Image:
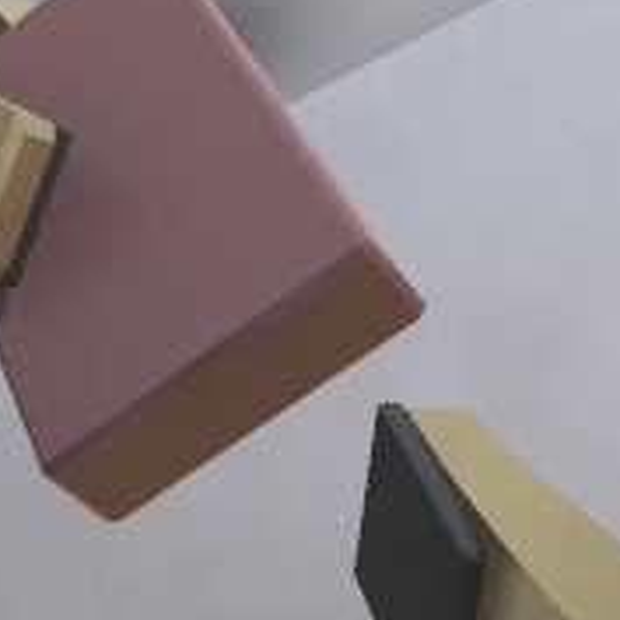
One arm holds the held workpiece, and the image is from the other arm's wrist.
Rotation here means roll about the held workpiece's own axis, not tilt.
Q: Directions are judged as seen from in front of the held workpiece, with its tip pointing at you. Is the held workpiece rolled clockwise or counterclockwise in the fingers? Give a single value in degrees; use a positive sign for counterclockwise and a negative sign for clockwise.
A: -22
